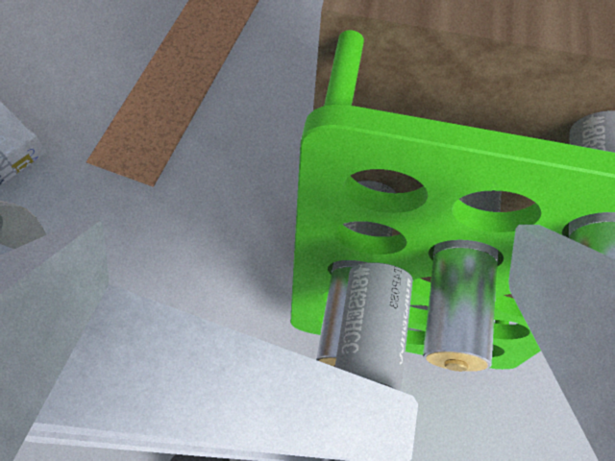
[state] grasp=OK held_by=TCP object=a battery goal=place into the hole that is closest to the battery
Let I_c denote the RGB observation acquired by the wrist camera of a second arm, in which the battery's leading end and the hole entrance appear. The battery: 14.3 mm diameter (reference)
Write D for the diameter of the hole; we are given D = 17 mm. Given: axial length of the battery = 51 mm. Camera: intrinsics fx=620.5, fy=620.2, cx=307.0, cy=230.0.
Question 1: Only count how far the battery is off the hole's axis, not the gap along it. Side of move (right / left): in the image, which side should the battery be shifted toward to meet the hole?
Left
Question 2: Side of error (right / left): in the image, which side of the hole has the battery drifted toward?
Right
